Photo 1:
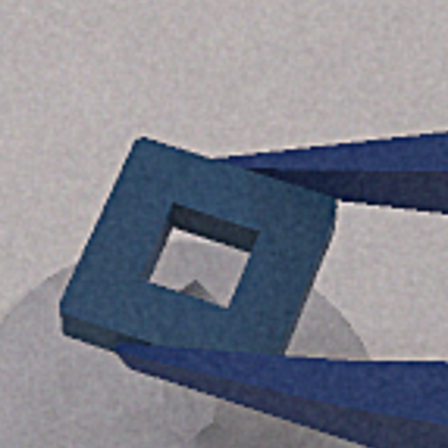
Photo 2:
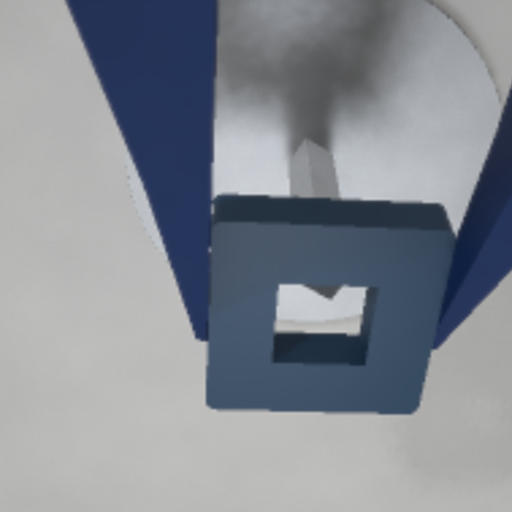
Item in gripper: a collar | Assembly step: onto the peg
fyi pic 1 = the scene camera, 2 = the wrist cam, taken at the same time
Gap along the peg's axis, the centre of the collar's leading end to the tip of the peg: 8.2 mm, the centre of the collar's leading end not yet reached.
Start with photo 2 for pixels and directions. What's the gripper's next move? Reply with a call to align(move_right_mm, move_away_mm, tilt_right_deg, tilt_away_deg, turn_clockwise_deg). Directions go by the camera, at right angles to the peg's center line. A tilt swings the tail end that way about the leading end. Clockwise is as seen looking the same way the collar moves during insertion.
align(2.1, 0.7, -1, -1, 29)
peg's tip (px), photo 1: (193,303)
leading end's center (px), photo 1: (199,279)
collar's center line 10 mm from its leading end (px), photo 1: (199,258)
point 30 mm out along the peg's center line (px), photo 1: (197,238)
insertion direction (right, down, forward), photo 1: [0.01, 0.49, 0.87]
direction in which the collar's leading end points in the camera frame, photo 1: [0.03, 0.48, 0.88]
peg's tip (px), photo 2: (326,277)
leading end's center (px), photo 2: (319,295)
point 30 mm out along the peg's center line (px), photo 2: (336,355)
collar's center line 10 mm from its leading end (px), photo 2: (322,321)
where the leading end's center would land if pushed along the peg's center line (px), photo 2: (316,276)
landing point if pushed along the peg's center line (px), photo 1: (198,296)

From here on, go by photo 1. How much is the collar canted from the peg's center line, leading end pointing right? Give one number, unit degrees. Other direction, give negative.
1
